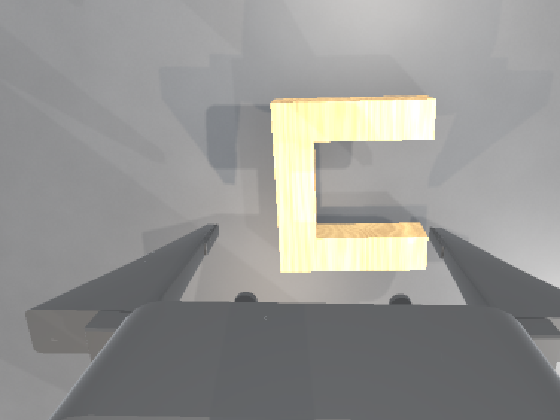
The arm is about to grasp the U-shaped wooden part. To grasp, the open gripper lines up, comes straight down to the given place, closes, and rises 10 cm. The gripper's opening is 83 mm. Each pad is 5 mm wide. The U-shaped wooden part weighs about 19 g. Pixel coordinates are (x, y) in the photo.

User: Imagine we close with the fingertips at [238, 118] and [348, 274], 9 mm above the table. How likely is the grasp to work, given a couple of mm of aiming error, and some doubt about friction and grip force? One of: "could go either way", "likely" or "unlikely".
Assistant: unlikely
